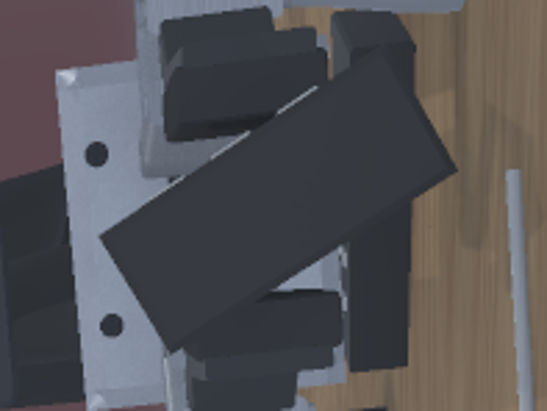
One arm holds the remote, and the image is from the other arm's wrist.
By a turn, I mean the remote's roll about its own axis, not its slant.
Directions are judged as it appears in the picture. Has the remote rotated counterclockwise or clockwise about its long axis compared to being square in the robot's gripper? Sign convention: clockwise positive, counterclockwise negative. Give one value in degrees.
-27
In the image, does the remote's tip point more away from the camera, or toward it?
toward
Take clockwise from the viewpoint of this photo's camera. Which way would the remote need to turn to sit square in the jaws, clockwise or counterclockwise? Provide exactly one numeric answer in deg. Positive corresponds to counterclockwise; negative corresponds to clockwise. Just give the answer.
-27
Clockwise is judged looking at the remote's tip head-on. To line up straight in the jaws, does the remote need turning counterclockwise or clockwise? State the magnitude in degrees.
27° clockwise
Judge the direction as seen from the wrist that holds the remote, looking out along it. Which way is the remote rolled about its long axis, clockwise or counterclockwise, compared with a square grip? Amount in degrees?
27° clockwise
